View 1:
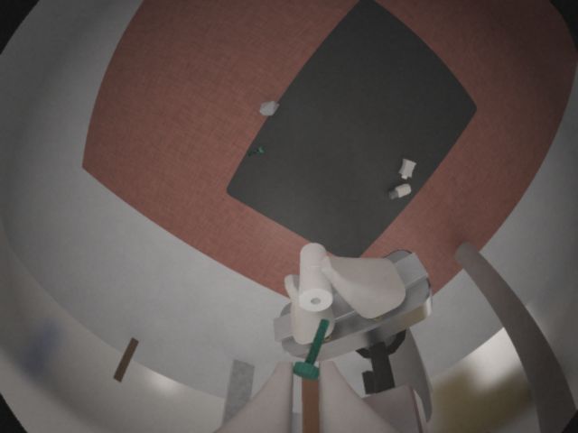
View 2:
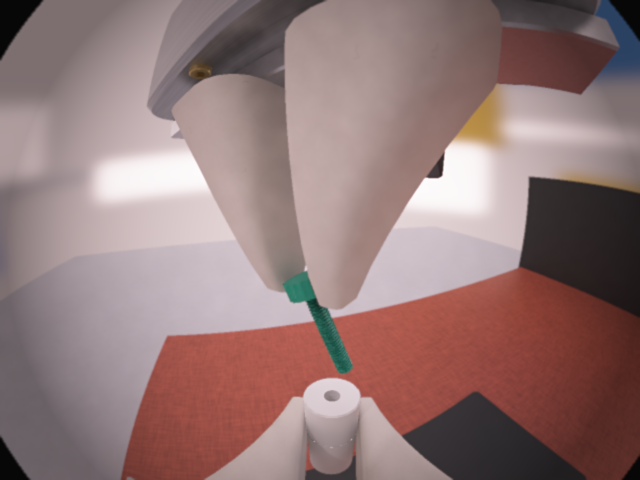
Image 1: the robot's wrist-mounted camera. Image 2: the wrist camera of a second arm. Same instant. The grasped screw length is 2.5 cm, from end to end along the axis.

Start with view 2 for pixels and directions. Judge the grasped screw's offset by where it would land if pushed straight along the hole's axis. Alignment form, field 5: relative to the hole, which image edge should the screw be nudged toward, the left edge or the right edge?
Left edge

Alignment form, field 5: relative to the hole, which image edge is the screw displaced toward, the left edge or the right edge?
Right edge

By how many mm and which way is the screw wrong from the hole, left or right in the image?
3.1 mm right

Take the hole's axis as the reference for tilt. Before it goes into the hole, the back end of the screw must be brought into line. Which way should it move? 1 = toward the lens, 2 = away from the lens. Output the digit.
1

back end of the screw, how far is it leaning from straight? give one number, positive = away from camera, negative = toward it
+3°

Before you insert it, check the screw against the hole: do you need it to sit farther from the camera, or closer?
Farther

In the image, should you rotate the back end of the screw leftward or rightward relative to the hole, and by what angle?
Rightward, 21°

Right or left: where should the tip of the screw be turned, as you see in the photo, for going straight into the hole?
left

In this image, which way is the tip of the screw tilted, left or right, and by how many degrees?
Right, 21 degrees
